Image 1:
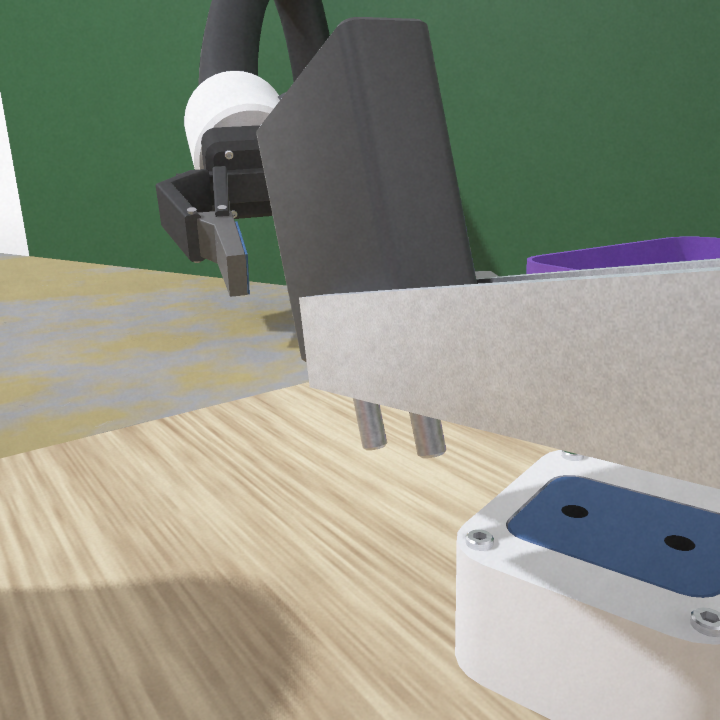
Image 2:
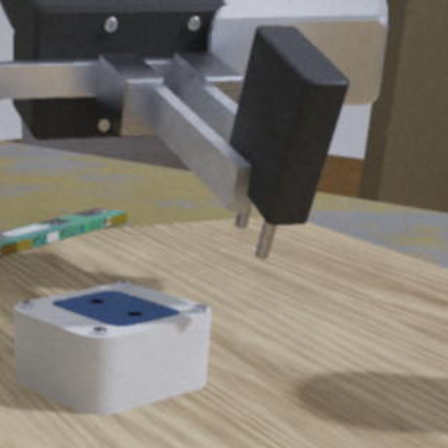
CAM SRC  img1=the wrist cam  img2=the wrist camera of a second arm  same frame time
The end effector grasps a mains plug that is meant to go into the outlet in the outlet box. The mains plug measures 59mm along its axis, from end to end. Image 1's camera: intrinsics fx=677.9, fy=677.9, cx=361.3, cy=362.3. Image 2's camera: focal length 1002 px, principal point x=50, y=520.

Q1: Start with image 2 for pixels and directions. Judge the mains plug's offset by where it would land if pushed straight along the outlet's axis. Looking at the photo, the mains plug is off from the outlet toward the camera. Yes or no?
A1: No
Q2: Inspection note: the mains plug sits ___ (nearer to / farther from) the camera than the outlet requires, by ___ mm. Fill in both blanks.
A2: Farther from, 6.7 mm
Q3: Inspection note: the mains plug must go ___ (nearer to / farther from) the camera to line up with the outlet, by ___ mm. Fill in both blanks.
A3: Nearer to, 6.7 mm
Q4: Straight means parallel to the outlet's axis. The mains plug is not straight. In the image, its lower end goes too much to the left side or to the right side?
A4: left
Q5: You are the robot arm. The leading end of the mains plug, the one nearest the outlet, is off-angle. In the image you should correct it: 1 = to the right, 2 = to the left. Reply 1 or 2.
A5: 1
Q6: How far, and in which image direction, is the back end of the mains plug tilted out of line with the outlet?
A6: 8° to the right
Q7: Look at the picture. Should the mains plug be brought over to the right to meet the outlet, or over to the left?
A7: left
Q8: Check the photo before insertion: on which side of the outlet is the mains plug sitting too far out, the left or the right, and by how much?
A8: The right, 42.6 mm
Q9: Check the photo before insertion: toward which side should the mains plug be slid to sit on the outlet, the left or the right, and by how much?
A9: The left, 42.6 mm
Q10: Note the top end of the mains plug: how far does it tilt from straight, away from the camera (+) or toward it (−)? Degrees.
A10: -17°
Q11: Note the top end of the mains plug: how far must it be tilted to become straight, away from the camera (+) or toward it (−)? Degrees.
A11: 17°
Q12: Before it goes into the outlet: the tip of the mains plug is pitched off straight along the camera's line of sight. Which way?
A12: Away from the lens
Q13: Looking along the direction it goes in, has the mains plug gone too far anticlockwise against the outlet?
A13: No
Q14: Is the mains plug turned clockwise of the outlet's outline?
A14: Yes.
